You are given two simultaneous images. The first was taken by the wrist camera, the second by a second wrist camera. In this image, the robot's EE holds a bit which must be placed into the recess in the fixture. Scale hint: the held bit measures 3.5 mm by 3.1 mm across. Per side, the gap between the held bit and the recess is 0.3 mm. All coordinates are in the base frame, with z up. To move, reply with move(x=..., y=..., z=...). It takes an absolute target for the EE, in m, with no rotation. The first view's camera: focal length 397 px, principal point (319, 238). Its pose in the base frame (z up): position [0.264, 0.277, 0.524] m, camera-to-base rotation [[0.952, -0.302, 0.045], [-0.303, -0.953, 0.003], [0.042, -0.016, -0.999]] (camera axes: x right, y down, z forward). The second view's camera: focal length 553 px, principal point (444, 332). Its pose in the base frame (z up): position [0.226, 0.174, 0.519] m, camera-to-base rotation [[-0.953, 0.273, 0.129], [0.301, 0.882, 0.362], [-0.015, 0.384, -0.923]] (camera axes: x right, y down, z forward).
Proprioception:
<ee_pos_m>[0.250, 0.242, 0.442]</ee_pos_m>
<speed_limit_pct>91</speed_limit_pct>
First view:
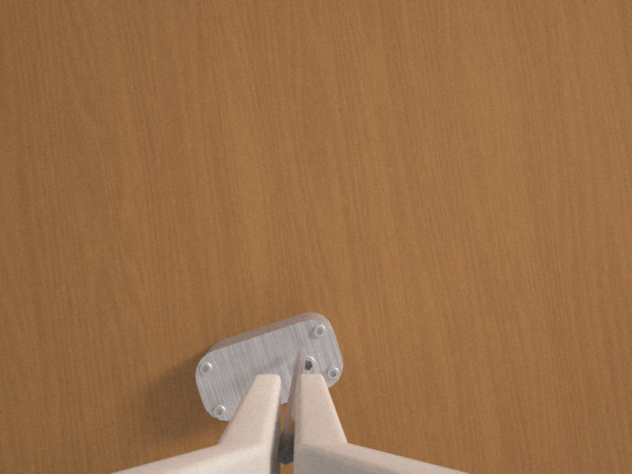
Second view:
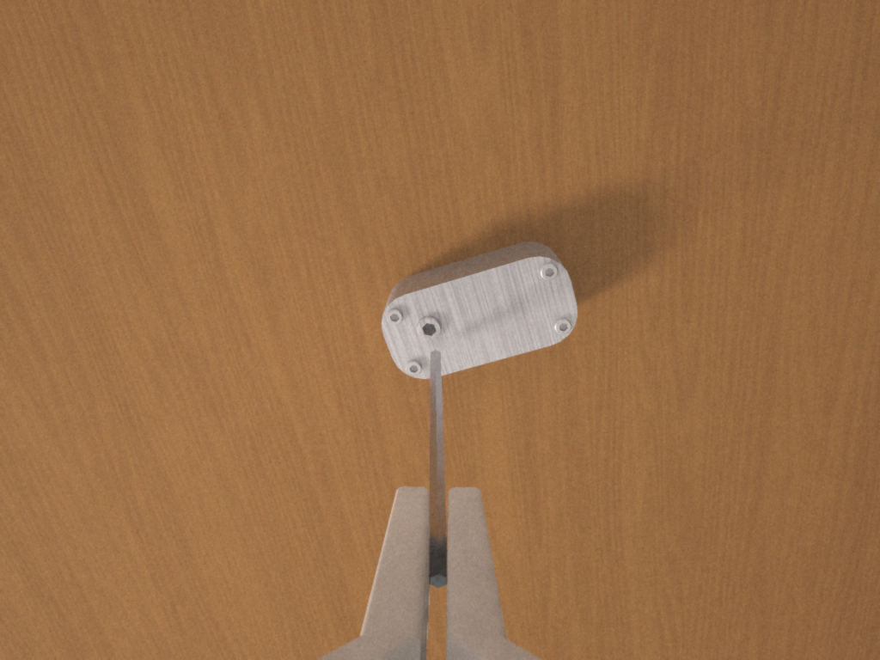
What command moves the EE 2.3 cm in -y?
move(x=0.250, y=0.219, z=0.442)
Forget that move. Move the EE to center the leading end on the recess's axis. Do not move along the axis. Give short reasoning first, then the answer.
Now at [0.250, 0.242, 0.442]
Move by [0.000, -0.007, 0.000]
x: 0.250 + 0.000 = 0.250
y: 0.242 - 0.007 = 0.235
z: 0.442 + 0.000 = 0.442
Final answer: move(x=0.250, y=0.235, z=0.442)
